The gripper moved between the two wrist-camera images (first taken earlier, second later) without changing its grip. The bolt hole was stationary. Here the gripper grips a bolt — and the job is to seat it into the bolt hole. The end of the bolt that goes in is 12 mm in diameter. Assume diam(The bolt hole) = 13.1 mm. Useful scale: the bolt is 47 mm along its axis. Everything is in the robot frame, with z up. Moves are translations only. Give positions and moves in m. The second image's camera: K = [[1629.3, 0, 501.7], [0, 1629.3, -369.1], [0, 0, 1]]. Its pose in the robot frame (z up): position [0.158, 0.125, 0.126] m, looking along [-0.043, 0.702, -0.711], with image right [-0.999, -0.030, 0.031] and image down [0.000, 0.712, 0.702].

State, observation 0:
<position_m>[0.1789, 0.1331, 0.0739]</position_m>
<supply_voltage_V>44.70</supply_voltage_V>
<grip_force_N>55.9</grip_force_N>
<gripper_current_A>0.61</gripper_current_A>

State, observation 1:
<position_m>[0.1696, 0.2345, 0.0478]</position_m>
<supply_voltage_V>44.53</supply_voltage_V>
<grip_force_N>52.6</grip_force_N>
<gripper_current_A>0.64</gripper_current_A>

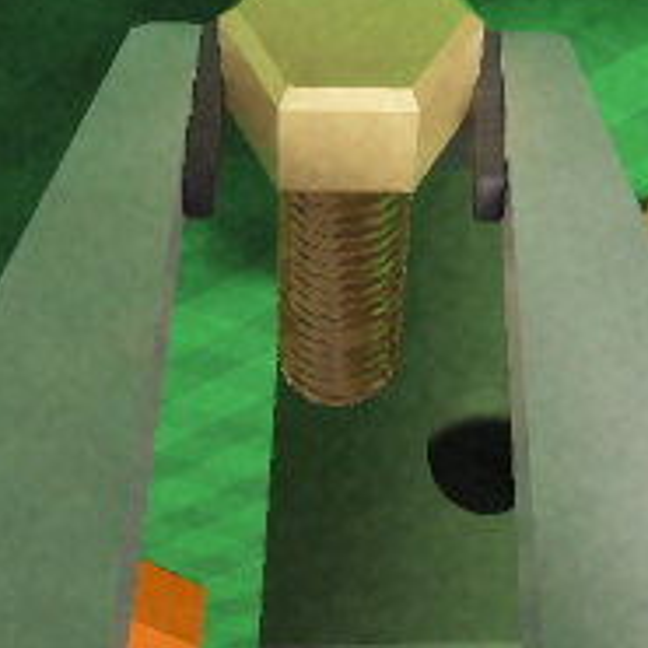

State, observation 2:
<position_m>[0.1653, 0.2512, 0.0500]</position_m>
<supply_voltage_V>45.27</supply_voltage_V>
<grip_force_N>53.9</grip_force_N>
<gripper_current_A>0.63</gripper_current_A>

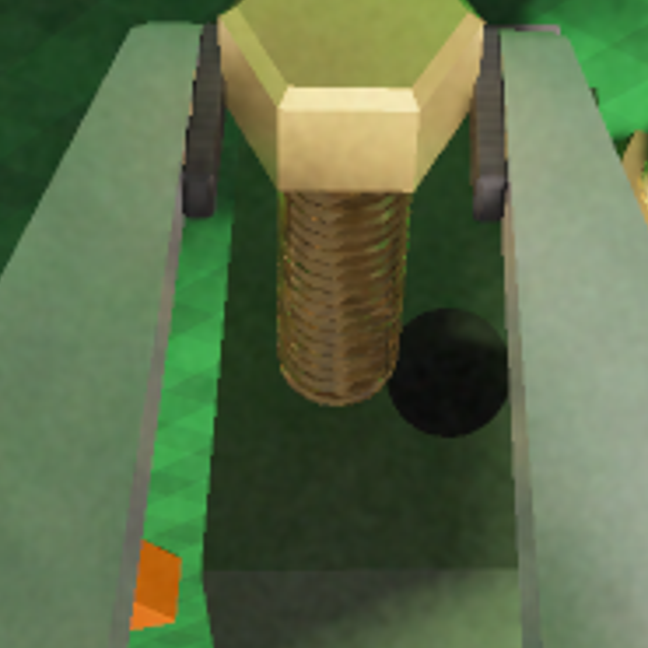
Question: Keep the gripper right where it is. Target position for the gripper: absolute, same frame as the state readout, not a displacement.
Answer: [0.1653, 0.2512, 0.0500]

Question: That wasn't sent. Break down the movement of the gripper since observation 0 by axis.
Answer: [-0.0136, 0.1181, -0.0239]
